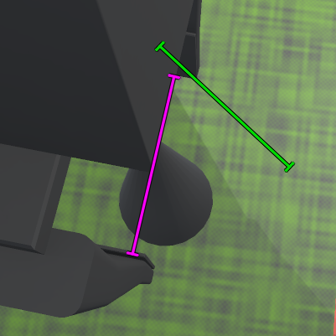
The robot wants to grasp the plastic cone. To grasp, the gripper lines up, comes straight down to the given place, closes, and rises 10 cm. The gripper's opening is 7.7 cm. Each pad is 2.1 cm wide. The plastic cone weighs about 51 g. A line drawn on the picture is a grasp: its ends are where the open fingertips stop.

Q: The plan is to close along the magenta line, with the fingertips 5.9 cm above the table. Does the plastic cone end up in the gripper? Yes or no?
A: Yes
